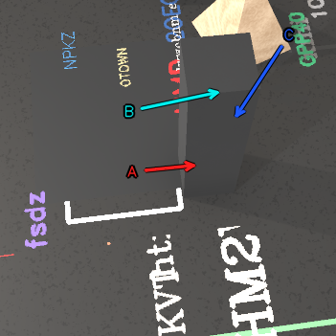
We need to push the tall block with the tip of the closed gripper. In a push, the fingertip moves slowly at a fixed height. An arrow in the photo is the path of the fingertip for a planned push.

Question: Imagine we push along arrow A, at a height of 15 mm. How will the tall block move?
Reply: It slides along with almost no turn.

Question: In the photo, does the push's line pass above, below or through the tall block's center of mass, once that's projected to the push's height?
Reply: Through it

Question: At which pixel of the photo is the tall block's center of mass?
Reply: (211, 128)

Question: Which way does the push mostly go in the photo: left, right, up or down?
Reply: right

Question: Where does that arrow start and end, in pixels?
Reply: From (145, 170) to (193, 165)
